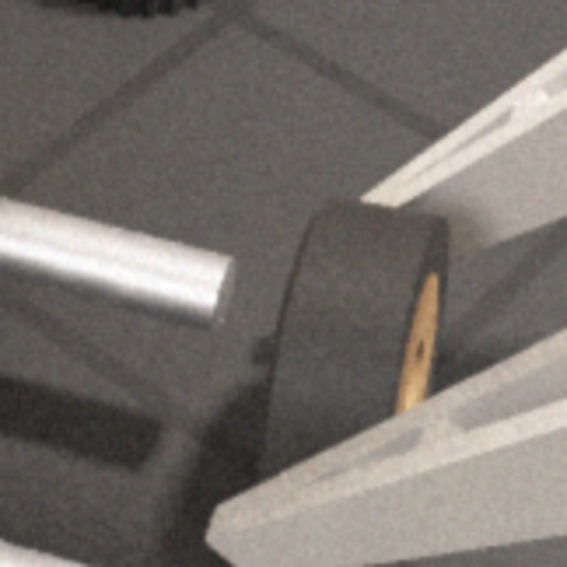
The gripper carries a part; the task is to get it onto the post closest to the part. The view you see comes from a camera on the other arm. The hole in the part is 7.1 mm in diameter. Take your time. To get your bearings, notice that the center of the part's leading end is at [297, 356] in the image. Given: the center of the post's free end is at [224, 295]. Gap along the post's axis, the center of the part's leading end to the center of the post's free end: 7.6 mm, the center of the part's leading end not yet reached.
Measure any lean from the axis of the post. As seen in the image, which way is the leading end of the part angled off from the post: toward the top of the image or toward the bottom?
bottom
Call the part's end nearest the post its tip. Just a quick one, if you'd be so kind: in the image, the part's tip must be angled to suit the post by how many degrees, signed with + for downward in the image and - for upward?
-4°
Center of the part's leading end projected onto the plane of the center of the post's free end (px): [213, 334]
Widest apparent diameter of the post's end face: 79 px
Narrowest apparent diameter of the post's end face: 14 px
